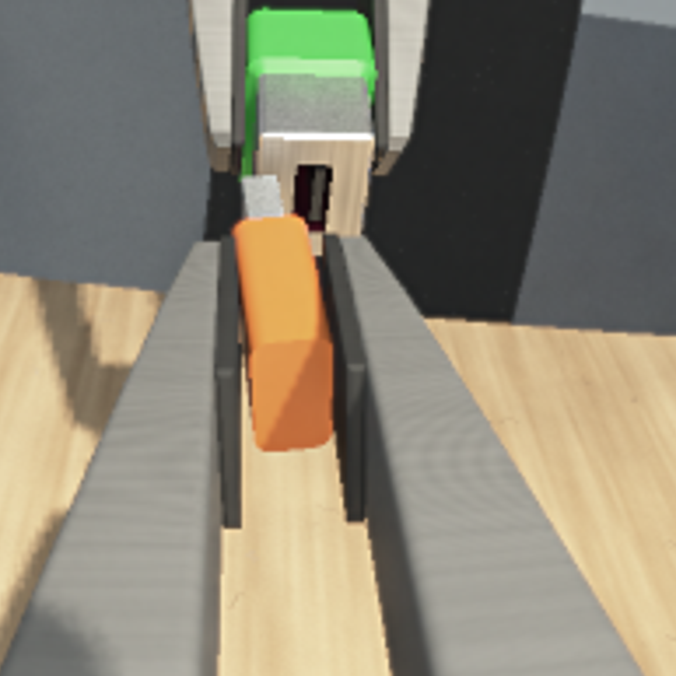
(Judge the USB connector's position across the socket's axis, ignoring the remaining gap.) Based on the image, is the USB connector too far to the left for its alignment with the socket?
Yes

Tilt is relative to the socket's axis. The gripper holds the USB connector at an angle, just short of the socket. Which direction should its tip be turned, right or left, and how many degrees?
Right, 5 degrees

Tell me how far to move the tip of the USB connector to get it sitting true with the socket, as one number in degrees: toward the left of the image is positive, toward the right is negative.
-5°

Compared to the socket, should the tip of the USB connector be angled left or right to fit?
Right.

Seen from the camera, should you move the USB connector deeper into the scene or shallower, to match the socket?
Deeper

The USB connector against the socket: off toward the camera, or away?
toward the camera

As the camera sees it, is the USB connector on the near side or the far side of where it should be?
the near side

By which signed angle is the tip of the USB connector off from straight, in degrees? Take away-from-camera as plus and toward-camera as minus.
+6°

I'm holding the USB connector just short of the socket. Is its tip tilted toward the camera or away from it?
Away from the camera.

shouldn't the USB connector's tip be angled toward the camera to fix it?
yes
